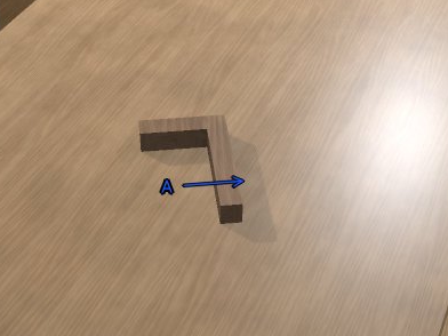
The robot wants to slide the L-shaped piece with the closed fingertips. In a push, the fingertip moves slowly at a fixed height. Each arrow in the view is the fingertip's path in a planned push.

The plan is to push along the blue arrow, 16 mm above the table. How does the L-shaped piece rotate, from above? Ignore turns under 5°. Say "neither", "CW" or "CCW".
CCW
